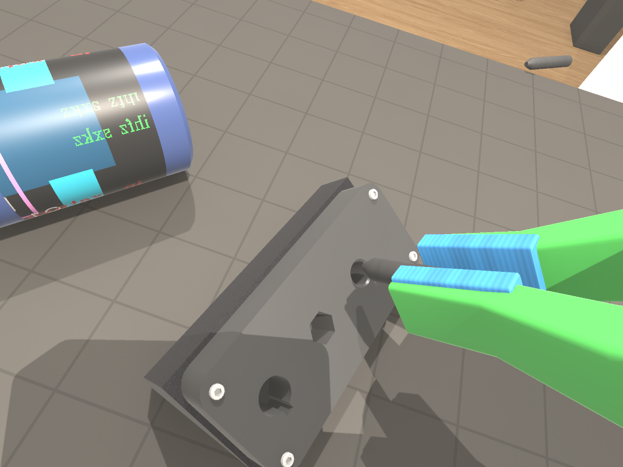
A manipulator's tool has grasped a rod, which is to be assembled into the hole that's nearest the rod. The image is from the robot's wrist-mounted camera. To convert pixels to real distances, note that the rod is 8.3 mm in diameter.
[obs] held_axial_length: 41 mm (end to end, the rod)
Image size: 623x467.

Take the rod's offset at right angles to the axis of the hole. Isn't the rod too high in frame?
Yes

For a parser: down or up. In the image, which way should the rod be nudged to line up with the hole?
down

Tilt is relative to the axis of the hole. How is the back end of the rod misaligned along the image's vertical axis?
Tilted down

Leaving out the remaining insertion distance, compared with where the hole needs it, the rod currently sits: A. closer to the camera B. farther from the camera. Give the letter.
A
